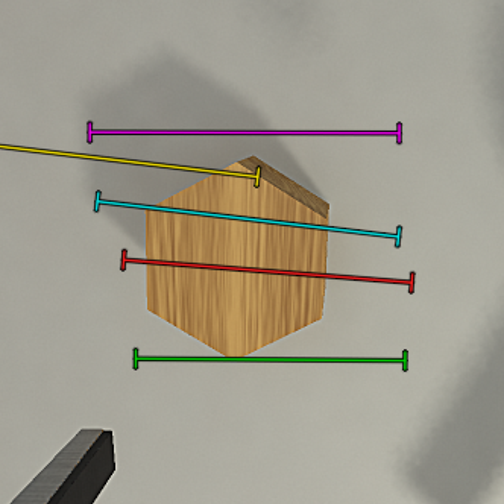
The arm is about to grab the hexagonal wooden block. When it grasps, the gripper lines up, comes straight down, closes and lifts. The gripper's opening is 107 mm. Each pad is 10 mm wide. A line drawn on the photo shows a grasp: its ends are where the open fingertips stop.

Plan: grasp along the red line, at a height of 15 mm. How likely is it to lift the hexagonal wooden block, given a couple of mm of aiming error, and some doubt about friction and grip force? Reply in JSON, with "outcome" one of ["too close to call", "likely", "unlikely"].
{"outcome": "likely"}
